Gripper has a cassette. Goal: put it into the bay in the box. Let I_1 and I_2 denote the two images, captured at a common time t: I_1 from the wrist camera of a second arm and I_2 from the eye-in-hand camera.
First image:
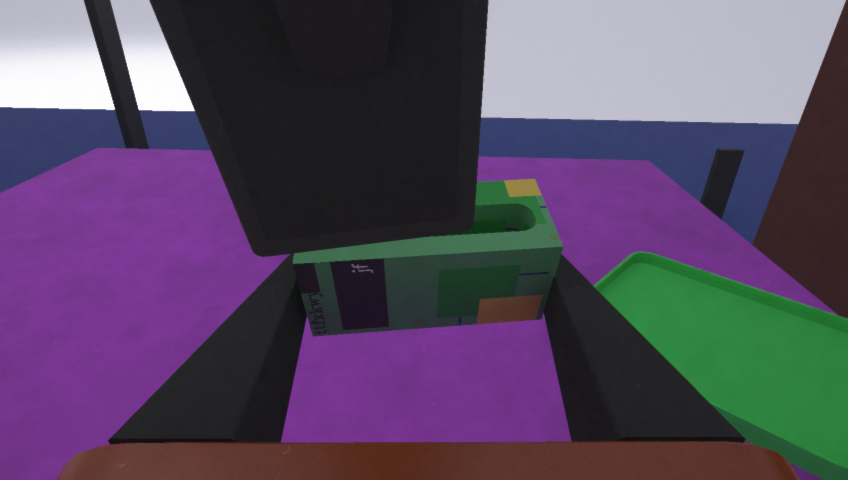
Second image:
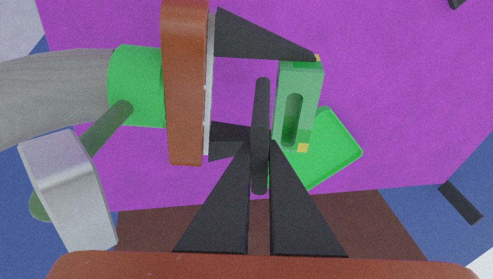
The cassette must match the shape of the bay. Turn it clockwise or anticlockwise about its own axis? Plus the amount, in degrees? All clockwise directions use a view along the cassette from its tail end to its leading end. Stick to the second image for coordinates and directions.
Clockwise, 3°

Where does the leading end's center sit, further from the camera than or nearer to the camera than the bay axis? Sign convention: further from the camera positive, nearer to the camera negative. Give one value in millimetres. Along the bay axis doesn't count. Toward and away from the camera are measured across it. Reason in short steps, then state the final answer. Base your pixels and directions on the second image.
The second image: leading end at (262, 110), bay at (290, 122)
The first image: leading end at (364, 230), bay at (446, 221)
Let g be the gap along the axis, d the offset away from the second image's camera, and s the offset to the right in the second image
s ≈ -21.8 mm
In the second image it looks -10.9 mm out along the axis: 0.58 g + 0.81 d + 0.06 s = -10.9
In the first image it looks -19.3 mm across the axis (right is positive): 0.96 d - 0.29 s = -19.3
Solving: g = 20.7 mm, d = -26.7 mm
Answer: -26.7

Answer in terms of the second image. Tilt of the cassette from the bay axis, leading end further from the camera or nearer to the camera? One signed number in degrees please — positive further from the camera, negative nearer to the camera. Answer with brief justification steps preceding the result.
If it were straight, the cassette would be seen about 33° from end-on
It's seen about 31° from end-on
Its tail end leans 33 - 31 = 2° nearer to the camera, so its leading end points further from the camera
Answer: 2

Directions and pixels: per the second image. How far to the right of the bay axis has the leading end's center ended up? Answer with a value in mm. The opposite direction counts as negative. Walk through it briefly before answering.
Leading end at (262, 110), bay at (290, 122)
Gap along the axis ≈ 21.2 mm
Pushed straight in, it lands at (263, 95)
Its miss has a component of 26.8 px to the left
Scale that way ≈ 1.23 px/mm
Offset = 26.8 / 1.23 = 21.8 mm
Answer: -21.8
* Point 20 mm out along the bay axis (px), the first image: (449, 167)
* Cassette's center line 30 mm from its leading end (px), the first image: (346, 118)
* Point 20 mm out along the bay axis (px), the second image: (292, 136)
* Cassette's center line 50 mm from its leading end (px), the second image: (260, 153)
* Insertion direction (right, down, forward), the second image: [0.07, -0.64, 0.77]
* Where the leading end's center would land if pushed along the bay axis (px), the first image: (371, 288)

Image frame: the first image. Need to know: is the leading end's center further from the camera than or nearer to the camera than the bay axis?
Nearer
